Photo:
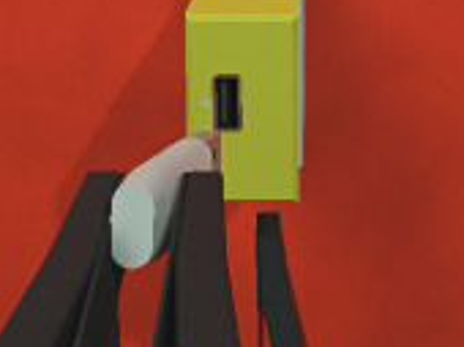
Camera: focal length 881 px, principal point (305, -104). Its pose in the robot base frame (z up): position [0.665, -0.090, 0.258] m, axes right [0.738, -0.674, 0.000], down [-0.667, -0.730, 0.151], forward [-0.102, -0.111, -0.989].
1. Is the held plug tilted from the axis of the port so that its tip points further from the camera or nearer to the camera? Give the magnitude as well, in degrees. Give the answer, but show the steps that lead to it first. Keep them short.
Tip at (209, 163)
30 mm back along its center line: (159, 203)
If it were straight, that would be at (188, 249)
The difference has a component of 34.3 px nearer to the camera
At about 5.96 px/mm, that's 34.3 / 5.96 = 5.8 mm
Its back end leans asin(5.8 / 30) = 11° that way, so its tip points further from the camera
So: further, 11°

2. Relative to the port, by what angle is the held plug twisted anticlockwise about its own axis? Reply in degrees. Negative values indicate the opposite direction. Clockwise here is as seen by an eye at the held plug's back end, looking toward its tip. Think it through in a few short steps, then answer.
Across its tip, its midline runs from (208, 195) to (210, 130)
Matched to the port, that would run from (208, 195) to (210, 130)
So it's rolled about 0°
So: 0

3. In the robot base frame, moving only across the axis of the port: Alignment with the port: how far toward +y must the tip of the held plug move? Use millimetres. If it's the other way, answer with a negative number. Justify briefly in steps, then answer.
Move to the right ≈ 0.8 mm, along [0.56, -0.83, 0.00]
Move further from the camera ≈ 4.4 mm, along [-0.83, -0.56, 0.00]
y: 0.8 × -0.83 + 4.4 × -0.56 = -3.1 mm
So: -3.1

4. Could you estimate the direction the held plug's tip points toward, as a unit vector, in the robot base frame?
[-0.04, -0.28, -0.96]

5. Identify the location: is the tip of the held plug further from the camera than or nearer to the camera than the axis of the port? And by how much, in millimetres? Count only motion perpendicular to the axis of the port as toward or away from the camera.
nearer, 4.4 mm

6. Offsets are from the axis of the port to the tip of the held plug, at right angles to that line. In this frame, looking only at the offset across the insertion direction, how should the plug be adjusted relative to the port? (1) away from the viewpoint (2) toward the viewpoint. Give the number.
1

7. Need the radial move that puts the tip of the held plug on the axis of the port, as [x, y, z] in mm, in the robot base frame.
[-3.2, -3.1, 0.0]

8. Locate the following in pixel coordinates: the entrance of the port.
(227, 103)

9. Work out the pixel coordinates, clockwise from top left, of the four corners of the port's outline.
(216, 78), (237, 78), (238, 128), (216, 128)

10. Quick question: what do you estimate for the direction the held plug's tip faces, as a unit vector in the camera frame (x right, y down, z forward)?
[0.15, 0.09, 0.98]

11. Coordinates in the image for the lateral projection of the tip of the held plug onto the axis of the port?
(208, 185)

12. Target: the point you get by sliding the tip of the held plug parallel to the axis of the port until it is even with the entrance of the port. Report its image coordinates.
(228, 85)

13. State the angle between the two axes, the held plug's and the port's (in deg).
16°
